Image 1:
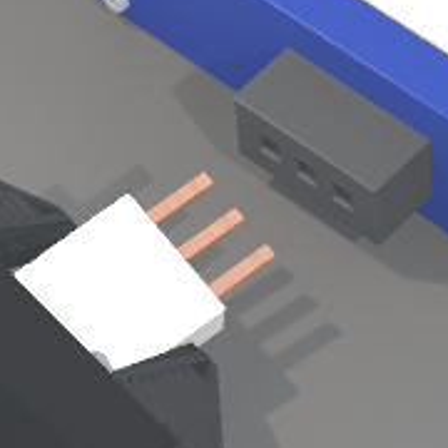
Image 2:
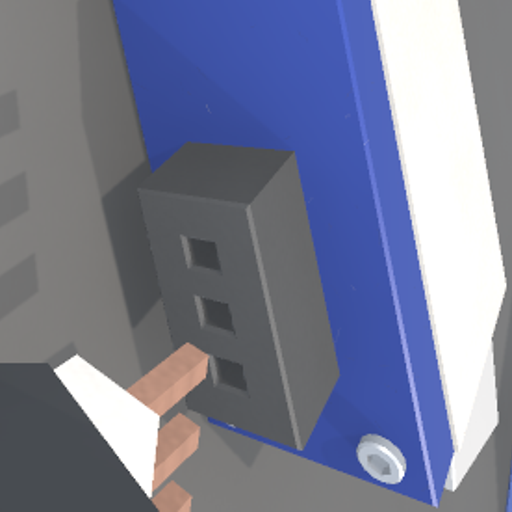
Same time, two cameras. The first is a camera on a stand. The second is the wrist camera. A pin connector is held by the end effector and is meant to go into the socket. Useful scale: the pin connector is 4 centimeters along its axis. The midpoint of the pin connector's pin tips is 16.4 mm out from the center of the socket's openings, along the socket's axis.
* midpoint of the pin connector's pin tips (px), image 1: (239, 215)
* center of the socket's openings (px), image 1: (305, 172)
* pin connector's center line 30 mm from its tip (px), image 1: (92, 320)
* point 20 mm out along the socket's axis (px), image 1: (224, 247)
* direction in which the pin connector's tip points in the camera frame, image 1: [0.75, -0.58, 0.31]
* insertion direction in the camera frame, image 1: [0.63, -0.64, 0.43]
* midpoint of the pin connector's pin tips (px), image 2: (188, 430)
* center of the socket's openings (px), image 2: (214, 316)
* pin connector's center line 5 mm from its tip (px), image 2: (159, 457)
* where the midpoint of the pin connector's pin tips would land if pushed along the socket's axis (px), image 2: (254, 329)
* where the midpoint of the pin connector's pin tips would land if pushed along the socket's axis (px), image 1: (305, 154)
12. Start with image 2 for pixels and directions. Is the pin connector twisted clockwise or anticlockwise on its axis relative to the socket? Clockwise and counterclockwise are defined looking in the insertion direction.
clockwise
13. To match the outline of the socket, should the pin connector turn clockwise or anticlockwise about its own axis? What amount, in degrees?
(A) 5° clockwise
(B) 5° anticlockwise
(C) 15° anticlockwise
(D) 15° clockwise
C
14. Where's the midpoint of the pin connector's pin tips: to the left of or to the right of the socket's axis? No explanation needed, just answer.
right
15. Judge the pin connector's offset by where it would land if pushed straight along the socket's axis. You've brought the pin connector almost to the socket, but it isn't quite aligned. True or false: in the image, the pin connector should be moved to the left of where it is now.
True
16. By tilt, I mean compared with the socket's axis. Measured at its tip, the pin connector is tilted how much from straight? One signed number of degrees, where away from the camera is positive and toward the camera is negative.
+6°
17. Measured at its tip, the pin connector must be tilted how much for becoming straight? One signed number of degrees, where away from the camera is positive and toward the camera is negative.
-6°
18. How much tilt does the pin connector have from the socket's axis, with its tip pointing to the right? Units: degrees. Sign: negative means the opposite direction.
9
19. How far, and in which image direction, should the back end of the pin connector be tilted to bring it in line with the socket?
9° to the right
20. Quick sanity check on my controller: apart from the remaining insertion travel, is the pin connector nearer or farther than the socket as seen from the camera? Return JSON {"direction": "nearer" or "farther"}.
{"direction": "nearer"}
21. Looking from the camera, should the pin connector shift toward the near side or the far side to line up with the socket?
Far side
